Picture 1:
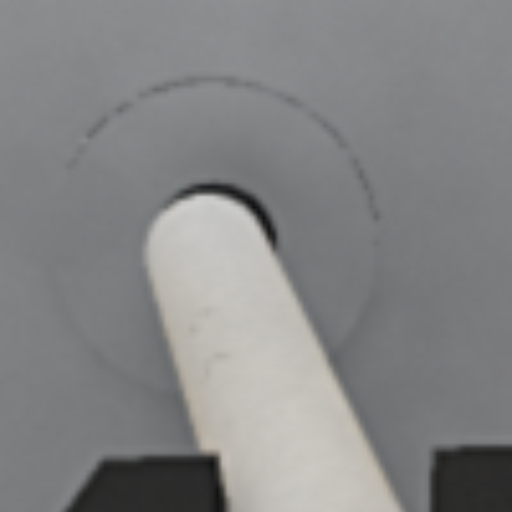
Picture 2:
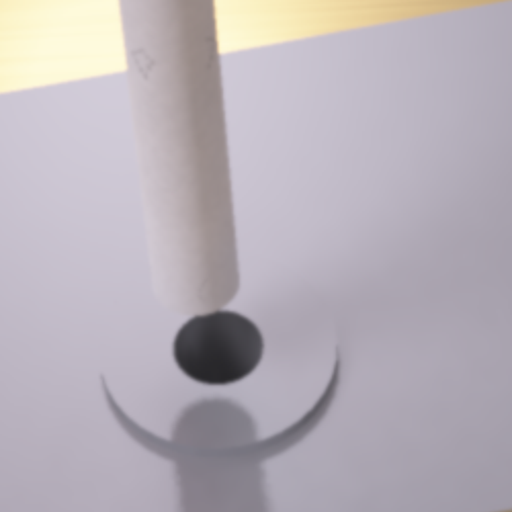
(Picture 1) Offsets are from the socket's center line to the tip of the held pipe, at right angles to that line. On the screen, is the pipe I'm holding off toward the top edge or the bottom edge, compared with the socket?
top
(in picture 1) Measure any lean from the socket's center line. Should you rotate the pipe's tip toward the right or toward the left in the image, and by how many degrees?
Toward the right, 7°
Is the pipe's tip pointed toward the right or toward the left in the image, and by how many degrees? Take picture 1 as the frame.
Toward the left, 7°
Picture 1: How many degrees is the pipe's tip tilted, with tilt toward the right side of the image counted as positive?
-7°
